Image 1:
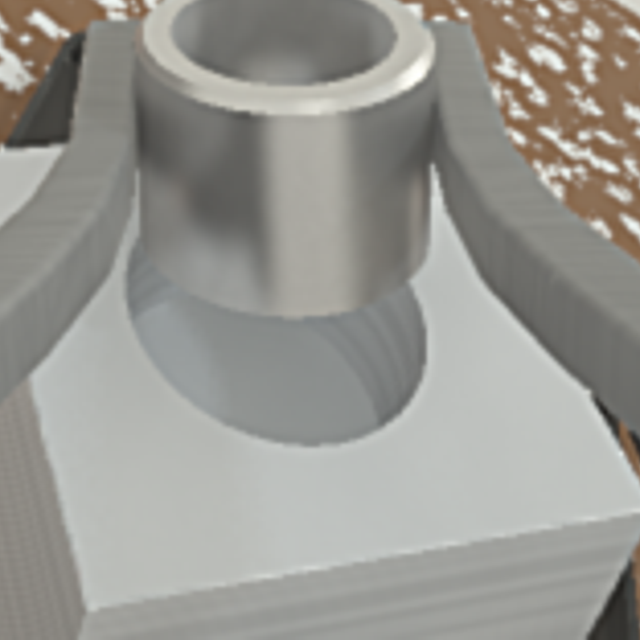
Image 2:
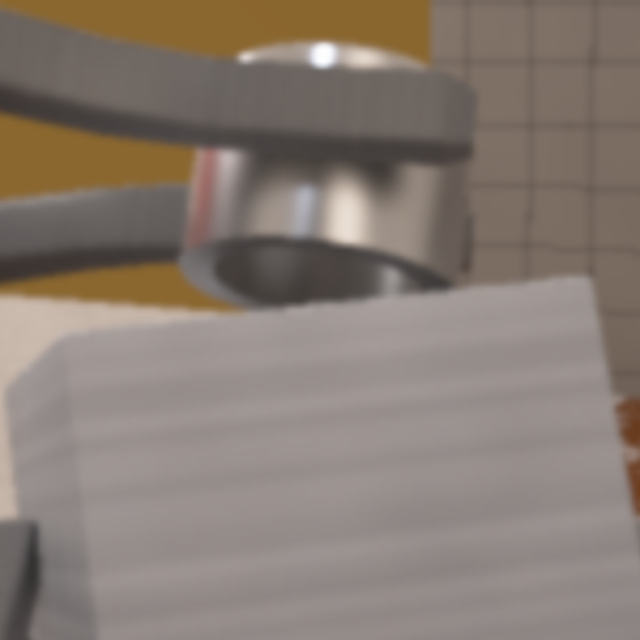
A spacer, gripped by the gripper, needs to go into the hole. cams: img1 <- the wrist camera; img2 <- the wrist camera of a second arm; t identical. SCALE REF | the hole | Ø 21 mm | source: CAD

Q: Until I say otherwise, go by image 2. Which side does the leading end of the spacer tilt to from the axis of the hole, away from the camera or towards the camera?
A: Towards
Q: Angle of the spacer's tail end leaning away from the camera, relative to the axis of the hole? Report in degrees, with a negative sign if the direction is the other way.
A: 12
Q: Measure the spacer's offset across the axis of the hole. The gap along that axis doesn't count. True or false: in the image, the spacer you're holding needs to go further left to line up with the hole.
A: True
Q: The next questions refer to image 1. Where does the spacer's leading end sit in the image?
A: x=283, y=225
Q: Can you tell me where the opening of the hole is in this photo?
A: x=276, y=304
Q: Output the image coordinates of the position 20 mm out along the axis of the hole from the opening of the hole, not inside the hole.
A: x=347, y=88
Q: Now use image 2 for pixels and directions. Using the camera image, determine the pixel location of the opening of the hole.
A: x=270, y=338
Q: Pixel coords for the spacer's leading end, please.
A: x=316, y=284
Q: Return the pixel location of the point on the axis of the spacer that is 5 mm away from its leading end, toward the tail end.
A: x=324, y=220
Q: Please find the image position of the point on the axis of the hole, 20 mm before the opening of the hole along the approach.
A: x=231, y=72
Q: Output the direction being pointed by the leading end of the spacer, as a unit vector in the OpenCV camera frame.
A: [-0.17, 0.92, -0.35]
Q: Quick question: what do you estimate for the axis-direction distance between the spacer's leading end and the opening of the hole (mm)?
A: 3.4
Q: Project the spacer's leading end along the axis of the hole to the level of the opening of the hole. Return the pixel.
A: x=323, y=331
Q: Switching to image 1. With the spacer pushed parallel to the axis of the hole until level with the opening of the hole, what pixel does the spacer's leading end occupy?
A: x=272, y=259
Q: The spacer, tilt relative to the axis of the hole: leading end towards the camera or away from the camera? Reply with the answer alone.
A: Towards
